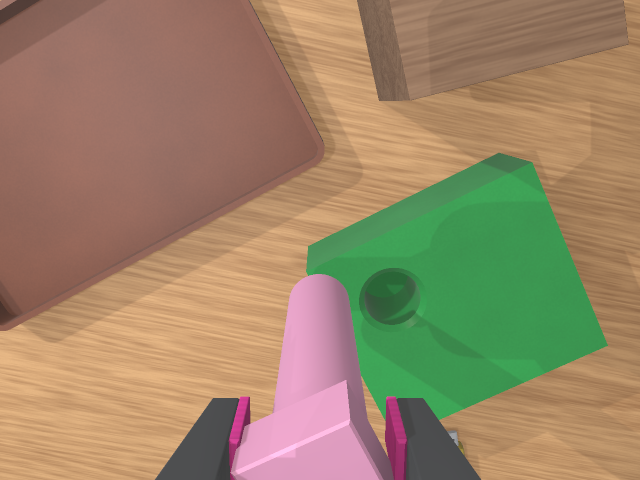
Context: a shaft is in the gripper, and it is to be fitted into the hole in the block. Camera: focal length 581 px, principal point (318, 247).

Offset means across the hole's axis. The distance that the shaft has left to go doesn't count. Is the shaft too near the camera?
Yes
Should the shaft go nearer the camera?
No
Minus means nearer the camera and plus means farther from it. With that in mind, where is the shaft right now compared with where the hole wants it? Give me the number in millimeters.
-11 mm
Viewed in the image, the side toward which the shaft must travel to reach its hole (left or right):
Right
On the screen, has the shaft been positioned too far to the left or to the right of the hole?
It has been positioned too far to the left.
